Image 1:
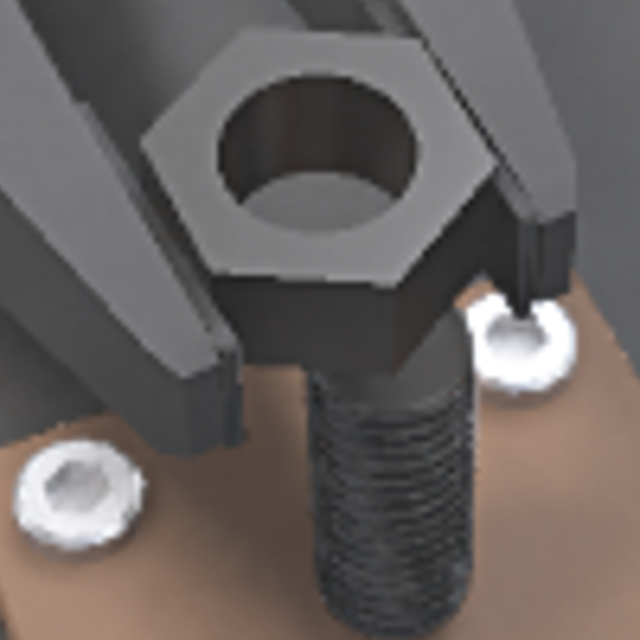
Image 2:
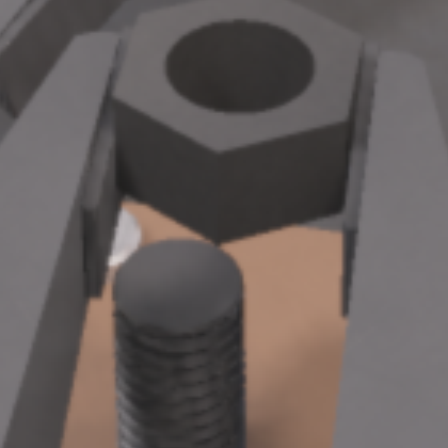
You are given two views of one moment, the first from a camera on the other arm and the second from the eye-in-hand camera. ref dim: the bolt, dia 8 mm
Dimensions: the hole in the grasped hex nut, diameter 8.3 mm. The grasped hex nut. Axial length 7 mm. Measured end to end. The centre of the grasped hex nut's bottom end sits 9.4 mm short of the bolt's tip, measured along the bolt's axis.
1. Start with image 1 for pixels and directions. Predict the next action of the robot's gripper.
Tilt the grasped hex nut's back end 2.3° away from the camera, pivoting on its leading end. Shift the grasped hex nut 3.0 mm right and 2.0 mm away from the camera. Then slide it straight on.
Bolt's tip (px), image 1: (389, 342)
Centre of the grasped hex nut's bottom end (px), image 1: (319, 249)
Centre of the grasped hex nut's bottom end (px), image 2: (239, 161)
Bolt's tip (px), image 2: (178, 282)
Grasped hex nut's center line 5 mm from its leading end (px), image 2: (239, 91)
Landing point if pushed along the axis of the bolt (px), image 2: (240, 281)
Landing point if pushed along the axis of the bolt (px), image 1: (324, 379)

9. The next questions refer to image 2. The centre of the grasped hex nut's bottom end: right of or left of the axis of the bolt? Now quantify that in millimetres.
Right, 3.6 mm
